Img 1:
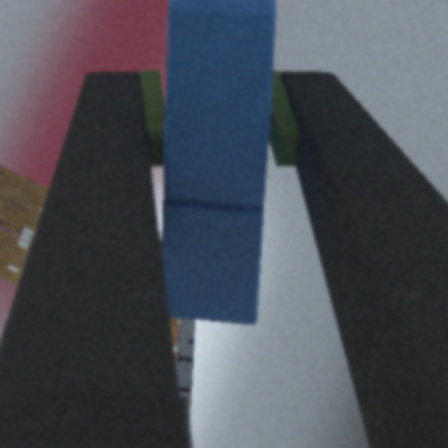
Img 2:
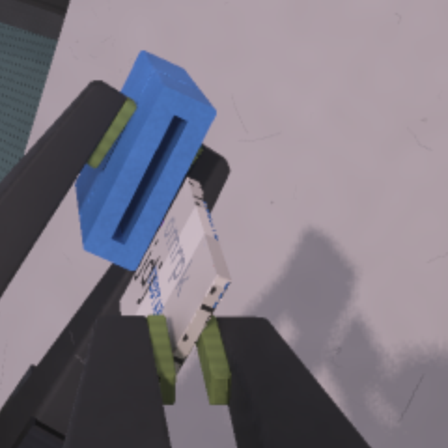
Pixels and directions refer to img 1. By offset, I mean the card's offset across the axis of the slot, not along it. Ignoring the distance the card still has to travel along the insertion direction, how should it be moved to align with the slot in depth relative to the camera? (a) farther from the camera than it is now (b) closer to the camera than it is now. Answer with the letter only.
a
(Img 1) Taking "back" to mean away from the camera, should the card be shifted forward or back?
back
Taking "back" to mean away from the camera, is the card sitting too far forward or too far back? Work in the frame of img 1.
too far forward
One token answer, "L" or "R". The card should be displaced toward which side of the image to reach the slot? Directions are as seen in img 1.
R
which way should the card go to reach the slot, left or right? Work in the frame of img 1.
right
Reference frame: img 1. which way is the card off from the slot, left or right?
left
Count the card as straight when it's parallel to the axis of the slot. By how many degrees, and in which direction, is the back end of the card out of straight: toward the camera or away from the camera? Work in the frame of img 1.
5°, toward the camera
